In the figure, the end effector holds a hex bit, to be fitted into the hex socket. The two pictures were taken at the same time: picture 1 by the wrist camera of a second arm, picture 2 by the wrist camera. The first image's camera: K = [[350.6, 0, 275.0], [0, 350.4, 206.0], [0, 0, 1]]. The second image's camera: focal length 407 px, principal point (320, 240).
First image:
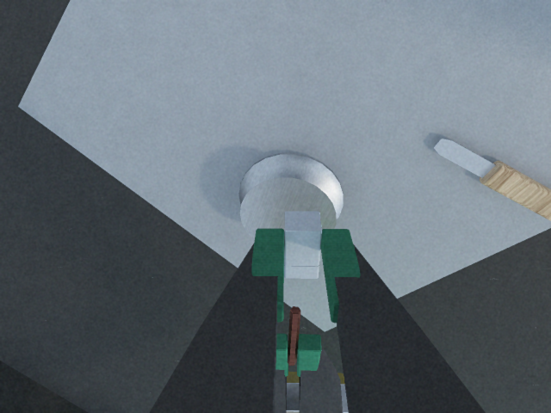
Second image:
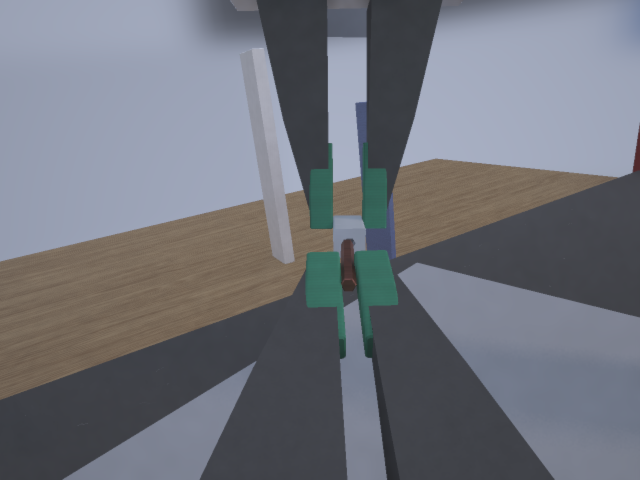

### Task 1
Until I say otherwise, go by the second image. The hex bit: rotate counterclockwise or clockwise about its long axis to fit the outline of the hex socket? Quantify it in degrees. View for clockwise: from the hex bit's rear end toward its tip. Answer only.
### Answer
1° clockwise

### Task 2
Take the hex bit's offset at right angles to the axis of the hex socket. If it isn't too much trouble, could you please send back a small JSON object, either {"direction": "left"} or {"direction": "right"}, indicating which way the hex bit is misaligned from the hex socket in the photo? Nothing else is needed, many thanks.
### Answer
{"direction": "left"}

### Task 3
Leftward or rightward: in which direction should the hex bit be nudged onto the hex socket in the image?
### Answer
Rightward

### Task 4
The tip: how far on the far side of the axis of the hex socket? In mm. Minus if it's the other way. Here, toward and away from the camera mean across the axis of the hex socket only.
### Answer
-6.1

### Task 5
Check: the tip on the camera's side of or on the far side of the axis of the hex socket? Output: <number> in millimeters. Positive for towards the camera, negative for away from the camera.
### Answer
6.1

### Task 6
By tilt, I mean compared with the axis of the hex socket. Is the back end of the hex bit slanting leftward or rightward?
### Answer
It slants leftward.

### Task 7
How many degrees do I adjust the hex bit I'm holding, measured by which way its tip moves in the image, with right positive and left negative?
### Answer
-2°

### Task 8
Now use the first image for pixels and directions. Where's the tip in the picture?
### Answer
(295, 309)

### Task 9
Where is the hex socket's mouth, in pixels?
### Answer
(300, 267)

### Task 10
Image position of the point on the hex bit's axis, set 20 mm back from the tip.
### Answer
(293, 338)

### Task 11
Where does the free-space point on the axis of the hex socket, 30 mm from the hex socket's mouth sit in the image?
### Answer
(298, 314)

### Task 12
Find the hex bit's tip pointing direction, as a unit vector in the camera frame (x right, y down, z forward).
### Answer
[0.02, -0.83, -0.55]

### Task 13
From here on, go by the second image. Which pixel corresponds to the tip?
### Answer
(347, 244)

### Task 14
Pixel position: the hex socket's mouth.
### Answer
(349, 243)

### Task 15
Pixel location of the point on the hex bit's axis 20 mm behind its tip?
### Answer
(347, 262)

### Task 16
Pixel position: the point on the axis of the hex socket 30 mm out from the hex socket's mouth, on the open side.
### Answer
(353, 268)

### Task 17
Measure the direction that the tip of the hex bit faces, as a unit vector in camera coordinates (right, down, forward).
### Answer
[0.05, -0.30, 0.95]

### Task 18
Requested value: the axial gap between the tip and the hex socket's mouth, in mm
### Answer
19.6

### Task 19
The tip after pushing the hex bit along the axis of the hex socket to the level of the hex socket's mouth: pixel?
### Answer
(345, 230)

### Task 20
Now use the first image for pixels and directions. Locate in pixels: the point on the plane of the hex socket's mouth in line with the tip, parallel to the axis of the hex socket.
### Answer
(296, 277)

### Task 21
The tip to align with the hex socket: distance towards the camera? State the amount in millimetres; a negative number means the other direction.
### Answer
-6.0

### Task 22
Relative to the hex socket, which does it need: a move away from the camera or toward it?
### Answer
away
